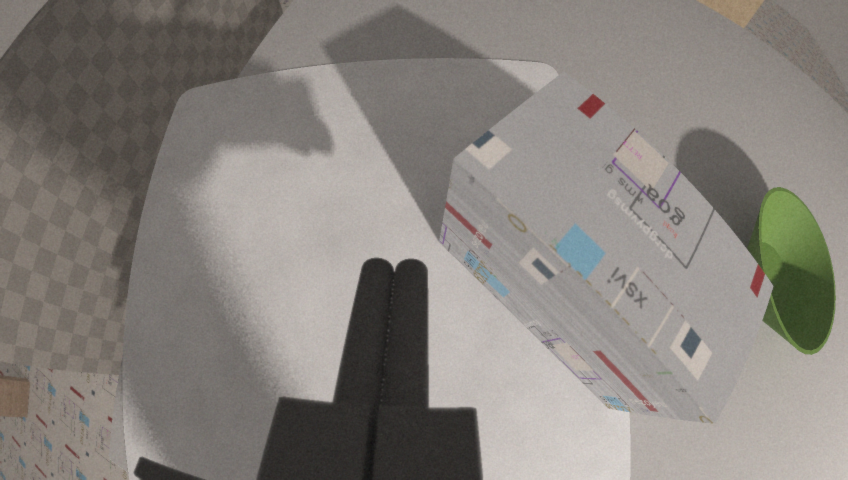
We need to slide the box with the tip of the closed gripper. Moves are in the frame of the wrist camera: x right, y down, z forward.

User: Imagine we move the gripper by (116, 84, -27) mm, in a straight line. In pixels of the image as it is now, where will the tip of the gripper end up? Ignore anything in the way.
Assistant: (654, 452)

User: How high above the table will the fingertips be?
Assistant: 63 mm

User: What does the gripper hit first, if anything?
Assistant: Nothing
